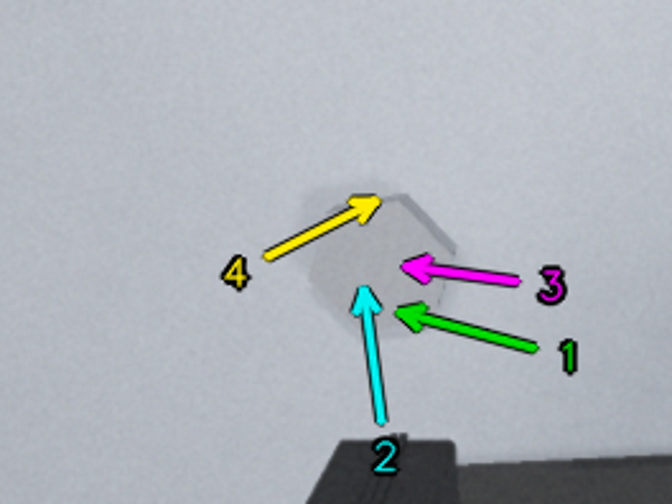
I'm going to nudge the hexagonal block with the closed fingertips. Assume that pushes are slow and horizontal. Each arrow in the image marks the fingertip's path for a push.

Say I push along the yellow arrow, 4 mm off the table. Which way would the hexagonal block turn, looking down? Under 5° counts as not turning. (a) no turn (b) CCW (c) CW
c

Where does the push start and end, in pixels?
From [267, 256] to [375, 201]
